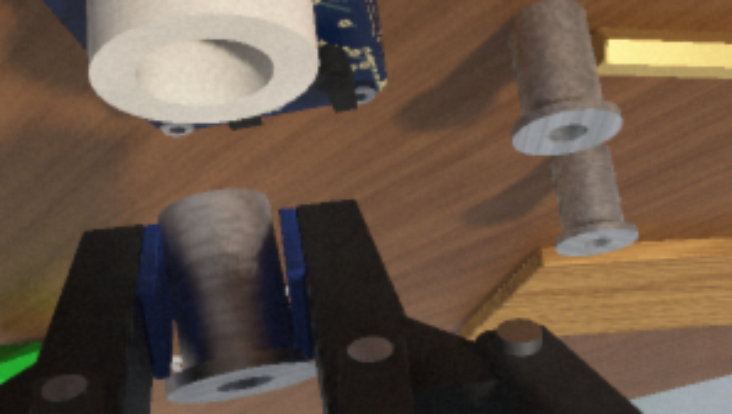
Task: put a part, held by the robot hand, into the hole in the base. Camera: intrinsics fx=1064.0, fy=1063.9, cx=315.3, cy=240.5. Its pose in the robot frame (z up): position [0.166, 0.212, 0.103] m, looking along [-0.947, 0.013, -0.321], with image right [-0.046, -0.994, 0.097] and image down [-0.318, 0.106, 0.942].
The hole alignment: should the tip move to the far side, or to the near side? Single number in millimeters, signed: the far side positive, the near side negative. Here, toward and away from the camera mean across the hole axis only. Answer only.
-3.0
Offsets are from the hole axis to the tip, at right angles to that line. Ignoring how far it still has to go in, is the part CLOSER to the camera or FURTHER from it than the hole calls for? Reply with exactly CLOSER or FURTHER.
FURTHER
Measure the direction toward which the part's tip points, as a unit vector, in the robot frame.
[0.04, 0.10, -0.99]
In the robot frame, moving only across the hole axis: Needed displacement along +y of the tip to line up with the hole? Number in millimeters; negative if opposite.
-0.6
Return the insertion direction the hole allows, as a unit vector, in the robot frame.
[0.00, 0.00, -1.00]
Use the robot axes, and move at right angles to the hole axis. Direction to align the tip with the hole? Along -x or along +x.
+x
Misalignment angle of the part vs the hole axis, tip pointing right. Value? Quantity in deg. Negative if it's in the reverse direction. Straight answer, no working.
-6.2
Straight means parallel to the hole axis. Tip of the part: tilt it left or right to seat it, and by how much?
Right by 6.2°
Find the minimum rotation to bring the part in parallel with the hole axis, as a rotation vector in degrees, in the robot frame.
[-6, 2, 0]
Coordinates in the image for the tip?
(213, 210)
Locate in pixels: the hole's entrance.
(205, 74)
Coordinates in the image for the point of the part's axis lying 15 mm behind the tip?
(232, 315)
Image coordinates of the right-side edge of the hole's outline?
(274, 70)
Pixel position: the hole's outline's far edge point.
(207, 105)
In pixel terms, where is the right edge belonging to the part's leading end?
(267, 200)
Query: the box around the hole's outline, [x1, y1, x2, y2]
[135, 38, 273, 105]
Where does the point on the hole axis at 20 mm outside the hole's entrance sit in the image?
(214, 207)
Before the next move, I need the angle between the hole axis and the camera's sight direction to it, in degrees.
61.9
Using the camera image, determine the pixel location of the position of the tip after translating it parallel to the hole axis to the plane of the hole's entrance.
(204, 84)
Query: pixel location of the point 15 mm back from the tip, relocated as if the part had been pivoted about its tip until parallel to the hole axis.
(220, 315)
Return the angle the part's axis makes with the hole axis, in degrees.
6.4
